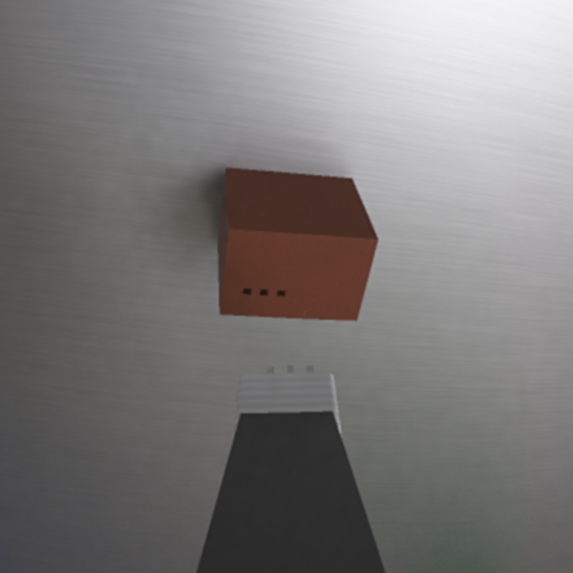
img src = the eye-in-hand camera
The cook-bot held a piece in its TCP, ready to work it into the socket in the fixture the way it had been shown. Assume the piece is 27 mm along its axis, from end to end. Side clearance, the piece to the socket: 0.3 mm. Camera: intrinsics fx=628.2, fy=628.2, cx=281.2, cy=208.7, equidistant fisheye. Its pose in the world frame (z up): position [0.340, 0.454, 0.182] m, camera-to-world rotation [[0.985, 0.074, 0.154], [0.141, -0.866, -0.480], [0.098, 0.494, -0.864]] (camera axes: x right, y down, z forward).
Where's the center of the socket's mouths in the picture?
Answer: (263, 293)
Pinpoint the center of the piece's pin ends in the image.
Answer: (290, 367)
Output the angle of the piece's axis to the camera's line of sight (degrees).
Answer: 34°
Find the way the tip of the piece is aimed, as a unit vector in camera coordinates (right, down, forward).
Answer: [-0.01, -0.33, 0.94]
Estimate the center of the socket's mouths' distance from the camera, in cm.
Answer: 18.6 cm
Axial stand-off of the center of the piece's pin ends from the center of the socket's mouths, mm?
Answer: 32.4 mm
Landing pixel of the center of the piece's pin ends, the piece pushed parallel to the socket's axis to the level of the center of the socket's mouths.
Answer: (278, 291)
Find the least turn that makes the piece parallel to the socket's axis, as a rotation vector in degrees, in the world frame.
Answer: [9, 7, 0]
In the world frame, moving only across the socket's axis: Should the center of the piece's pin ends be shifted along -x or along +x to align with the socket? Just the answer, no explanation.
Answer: -x
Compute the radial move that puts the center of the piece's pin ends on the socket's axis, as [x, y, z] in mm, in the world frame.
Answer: [-4.2, -0.8, 0.0]
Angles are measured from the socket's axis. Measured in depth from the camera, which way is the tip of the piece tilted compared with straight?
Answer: Away from the camera
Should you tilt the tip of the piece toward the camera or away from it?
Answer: toward
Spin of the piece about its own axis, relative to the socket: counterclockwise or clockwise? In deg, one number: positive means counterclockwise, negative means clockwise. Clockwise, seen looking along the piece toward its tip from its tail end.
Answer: +9
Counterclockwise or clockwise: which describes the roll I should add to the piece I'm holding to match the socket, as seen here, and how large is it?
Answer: Clockwise, 9°.
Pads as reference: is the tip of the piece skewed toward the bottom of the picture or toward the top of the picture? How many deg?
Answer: Unclear from this view: probably between 7° up and 38° down. A closer look or another angle would help.
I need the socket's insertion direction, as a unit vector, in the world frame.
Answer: [0.00, 0.00, -1.00]
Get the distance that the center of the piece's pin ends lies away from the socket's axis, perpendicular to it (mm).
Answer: 4.3 mm
